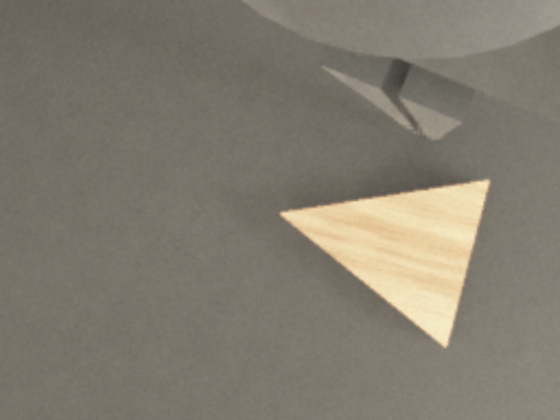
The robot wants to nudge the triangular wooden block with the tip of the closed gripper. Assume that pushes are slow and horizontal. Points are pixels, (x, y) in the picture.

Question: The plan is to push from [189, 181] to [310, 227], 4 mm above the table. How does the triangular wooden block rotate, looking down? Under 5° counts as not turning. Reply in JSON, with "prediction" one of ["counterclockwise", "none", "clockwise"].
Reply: {"prediction": "none"}
